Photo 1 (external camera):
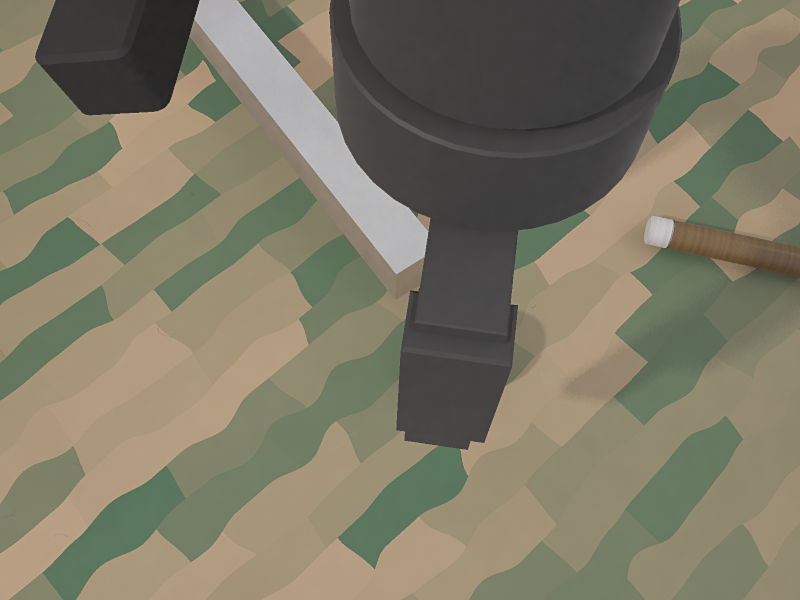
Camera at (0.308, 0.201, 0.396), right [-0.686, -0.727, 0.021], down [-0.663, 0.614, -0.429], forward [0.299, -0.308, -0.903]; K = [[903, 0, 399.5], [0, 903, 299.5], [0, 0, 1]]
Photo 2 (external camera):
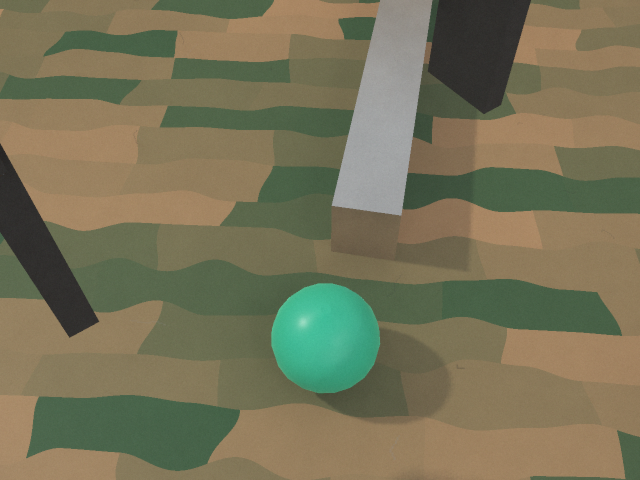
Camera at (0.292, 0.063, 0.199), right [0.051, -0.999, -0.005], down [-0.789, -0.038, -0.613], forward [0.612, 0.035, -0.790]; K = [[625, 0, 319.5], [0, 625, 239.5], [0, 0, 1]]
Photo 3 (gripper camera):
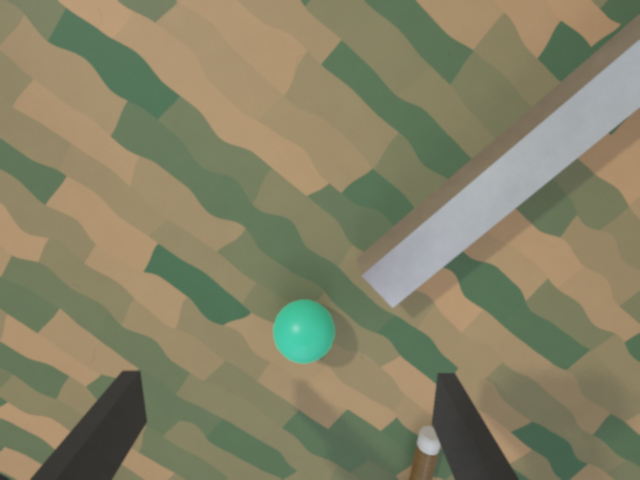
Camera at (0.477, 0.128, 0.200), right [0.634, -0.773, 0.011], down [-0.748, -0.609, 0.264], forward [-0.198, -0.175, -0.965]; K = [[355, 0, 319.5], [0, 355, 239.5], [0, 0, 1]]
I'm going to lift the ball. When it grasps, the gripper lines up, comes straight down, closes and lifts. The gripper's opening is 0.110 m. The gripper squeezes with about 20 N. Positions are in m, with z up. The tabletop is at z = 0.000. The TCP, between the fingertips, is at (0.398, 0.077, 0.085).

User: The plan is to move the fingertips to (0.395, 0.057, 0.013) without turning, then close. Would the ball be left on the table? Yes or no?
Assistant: No

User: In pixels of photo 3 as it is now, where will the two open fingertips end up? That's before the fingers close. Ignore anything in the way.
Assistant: (227, 331) and (414, 333)

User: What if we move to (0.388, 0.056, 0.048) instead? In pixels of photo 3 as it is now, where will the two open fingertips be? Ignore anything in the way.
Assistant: (205, 379) and (425, 381)

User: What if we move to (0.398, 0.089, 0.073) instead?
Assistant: (133, 358) and (403, 360)
